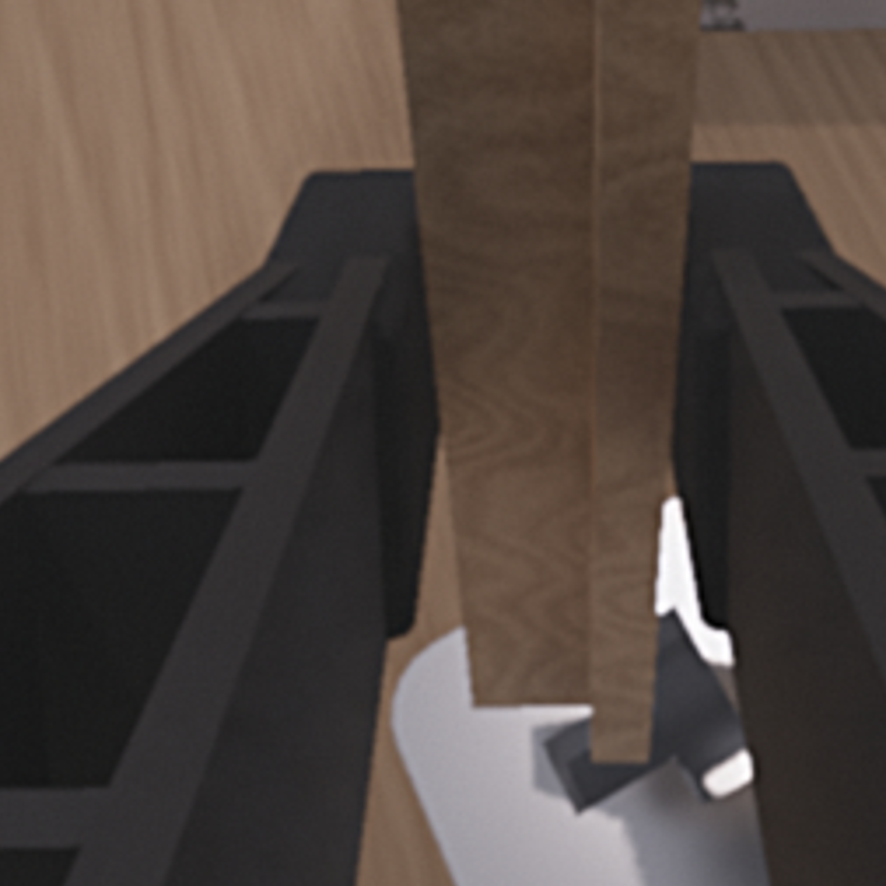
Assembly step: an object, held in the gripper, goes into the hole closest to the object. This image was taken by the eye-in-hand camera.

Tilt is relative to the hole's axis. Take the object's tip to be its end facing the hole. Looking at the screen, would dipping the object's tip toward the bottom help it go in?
No

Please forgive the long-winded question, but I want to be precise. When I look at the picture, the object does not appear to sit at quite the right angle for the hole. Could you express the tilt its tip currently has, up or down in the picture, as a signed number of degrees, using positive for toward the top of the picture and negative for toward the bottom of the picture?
-8°

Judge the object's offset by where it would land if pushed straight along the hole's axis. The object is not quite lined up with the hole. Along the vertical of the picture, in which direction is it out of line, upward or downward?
Upward

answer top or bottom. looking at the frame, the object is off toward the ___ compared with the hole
top

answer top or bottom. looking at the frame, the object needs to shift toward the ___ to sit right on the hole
bottom

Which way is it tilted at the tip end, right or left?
left

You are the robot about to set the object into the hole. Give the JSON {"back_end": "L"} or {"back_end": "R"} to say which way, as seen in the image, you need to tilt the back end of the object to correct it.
{"back_end": "L"}

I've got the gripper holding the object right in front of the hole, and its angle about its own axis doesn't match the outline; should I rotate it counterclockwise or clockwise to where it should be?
Rotate it 24° counterclockwise.

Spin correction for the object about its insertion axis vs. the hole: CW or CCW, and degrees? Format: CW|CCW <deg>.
CCW 24

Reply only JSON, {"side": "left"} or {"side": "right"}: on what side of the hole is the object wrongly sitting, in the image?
{"side": "left"}

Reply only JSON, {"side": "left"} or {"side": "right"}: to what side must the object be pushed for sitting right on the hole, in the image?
{"side": "right"}
